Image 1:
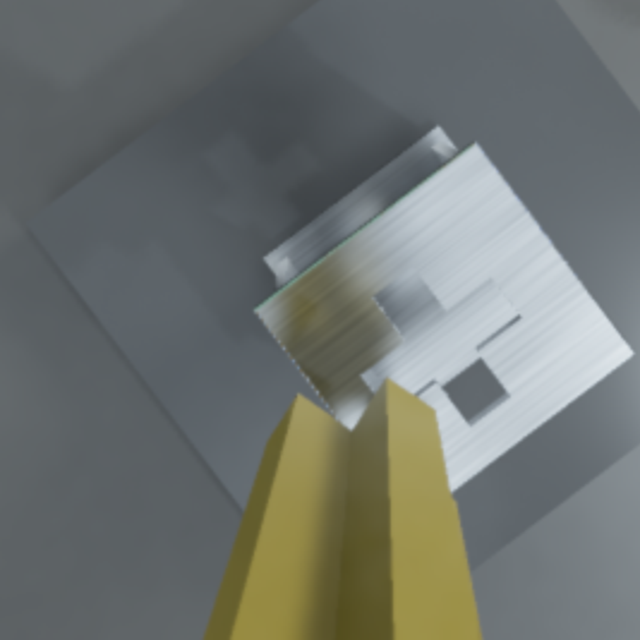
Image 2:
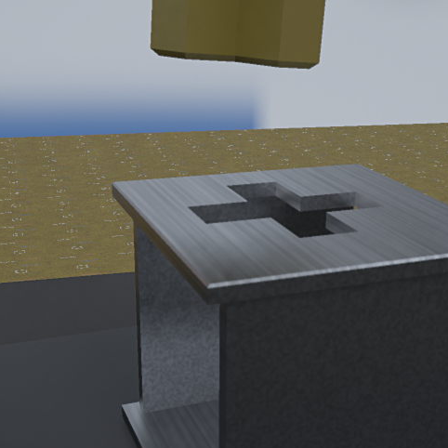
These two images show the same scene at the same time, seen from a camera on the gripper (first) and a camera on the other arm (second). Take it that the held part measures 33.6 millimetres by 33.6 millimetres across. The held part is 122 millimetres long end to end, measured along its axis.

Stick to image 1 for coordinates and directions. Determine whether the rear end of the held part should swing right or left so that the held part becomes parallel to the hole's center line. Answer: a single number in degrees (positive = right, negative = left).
4

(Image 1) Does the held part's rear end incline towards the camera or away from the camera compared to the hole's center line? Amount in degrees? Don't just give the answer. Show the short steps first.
If it were straight, the held part would be seen about 25° from end-on
It's seen about 22° from end-on
Its rear end leans 25 - 22 = 3° towards the camera, so its leading end points away from the camera
=> Towards, 3 deg

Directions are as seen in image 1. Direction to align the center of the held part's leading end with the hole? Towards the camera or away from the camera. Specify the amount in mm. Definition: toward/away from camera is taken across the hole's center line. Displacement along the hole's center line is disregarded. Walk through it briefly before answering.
Image 1: leading end at (360, 468), hole at (441, 346)
Image 2: leading end at (237, 61), hole at (286, 206)
Let g be the gap along the axis, d the offset away from image 1's camera, and s the offset to the right in image 1
s ≈ -21.8 mm
In image 1 it looks 12.3 mm out along the axis: 0.33 g + 0.93 d + 0.16 s = 12.3
In image 2 it looks 27.7 mm out along the axis: 0.96 g - 0.02 d - 0.28 s = 27.7
Solving: g = 22.7 mm, d = 8.9 mm
=> Towards, 8.9 mm

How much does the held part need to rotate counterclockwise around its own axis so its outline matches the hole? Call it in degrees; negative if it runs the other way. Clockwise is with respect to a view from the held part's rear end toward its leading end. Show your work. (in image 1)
Across its leading end, its midline runs from (288, 418) to (433, 518)
Matched to the hole, that would run from (309, 396) to (413, 540)
So it's rolled about 20° counterclockwise
=> -20
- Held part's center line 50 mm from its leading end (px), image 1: (352, 631)
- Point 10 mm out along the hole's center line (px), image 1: (449, 362)
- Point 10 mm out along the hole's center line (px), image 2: (288, 151)
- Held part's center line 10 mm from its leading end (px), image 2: (241, 6)
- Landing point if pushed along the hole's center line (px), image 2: (235, 176)
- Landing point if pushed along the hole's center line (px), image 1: (353, 418)
